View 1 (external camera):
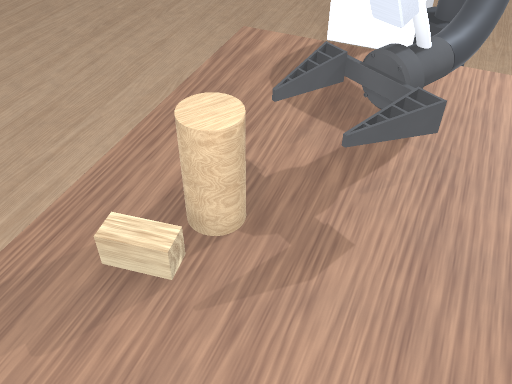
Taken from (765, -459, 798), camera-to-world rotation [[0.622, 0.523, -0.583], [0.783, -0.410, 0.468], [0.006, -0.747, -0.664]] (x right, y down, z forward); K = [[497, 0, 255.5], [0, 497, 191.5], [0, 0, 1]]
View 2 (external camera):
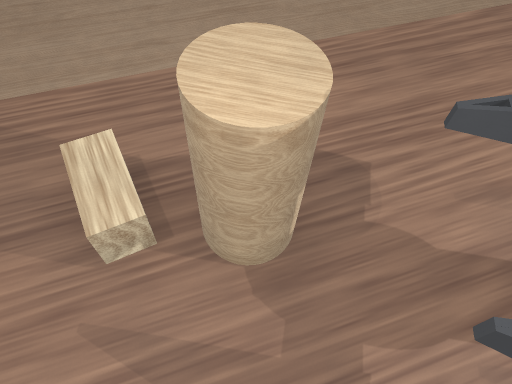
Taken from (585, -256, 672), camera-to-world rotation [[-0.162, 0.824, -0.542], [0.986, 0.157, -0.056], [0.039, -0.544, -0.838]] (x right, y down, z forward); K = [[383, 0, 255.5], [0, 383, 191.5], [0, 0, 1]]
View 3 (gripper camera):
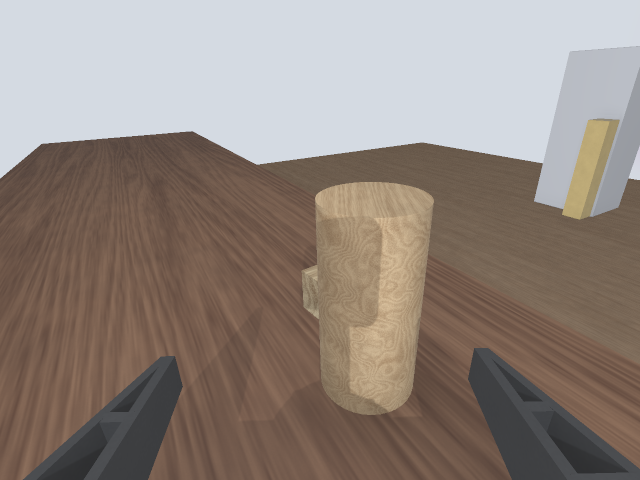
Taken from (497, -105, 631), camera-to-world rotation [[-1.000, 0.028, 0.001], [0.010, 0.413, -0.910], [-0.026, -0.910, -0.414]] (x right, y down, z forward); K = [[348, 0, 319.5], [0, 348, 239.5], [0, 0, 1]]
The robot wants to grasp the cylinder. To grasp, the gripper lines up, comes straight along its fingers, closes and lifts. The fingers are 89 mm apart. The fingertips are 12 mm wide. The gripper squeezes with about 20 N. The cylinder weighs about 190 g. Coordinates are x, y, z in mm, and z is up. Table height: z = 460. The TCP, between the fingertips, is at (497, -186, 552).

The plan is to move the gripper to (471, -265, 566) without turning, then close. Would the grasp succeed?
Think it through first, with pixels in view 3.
Open fingertips: (282, 226) and (462, 221)
Their height above the table: 106 mm
Way in: clear.
The fingers overlap it by 22 mm from their tips.
Width at the pads: 55 mm
Once gripped, the pads press on it about 15° from head-on.
Weight: about 190 g
Center of mass: (369, 297)
The pads can hold that.
Answer: Yes

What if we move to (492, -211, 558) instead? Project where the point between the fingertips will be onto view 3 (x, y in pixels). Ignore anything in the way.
(337, 301)

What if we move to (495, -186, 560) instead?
(329, 347)

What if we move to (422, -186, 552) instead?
(571, 361)
